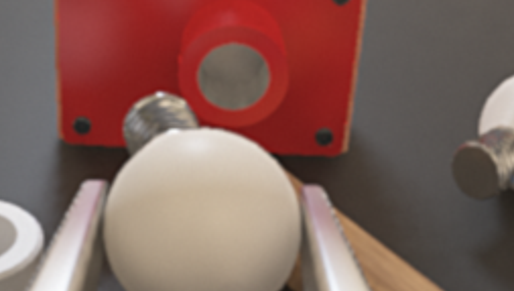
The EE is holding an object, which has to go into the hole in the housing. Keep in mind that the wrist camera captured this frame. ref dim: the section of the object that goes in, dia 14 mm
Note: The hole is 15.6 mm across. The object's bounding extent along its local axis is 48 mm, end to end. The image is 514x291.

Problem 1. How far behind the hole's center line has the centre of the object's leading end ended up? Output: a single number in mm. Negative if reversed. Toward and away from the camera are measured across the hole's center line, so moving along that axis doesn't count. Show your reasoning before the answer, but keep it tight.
Leading end at (158, 124), hole at (233, 77)
Gap along the axis ≈ 25.9 mm
Pushed straight in, it lands at (165, 71)
Its miss has a component of 2.7 px toward the viewer
Scale that way ≈ 4.22 px/mm
Offset = 2.7 / 4.22 = 0.6 mm
Answer: -0.6
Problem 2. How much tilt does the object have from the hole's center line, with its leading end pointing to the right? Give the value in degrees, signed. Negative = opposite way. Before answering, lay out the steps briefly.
Leading end at (158, 124)
30 mm back along its center line: (198, 220)
If it were straight, that would be at (146, 210)
The difference has a component of 52.3 px to the right
At about 6.28 px/mm, that's 52.3 / 6.28 = 8.3 mm
Its tail end leans asin(8.3 / 30) = 16° that way, so its leading end points to the left
Answer: -16
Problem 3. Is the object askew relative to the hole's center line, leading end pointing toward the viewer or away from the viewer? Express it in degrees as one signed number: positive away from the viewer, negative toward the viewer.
-4
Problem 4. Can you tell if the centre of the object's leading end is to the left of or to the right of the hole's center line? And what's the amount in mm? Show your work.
Leading end at (158, 124), hole at (233, 77)
Gap along the axis ≈ 25.9 mm
Pushed straight in, it lands at (165, 71)
Its miss has a component of 68.0 px to the left
Scale that way ≈ 4.59 px/mm
Offset = 68.0 / 4.59 = 14.8 mm
Answer: left, 14.8 mm
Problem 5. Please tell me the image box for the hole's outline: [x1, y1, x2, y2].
[198, 44, 269, 109]
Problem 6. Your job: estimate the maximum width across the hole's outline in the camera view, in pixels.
71 px
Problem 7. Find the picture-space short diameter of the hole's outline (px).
65 px
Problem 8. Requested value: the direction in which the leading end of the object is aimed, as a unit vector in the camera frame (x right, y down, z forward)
[-0.29, -0.50, 0.82]
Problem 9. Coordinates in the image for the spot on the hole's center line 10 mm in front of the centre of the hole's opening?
(234, 96)
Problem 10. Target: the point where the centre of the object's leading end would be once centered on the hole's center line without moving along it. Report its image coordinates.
(236, 131)
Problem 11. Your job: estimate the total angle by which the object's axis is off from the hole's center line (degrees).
17°
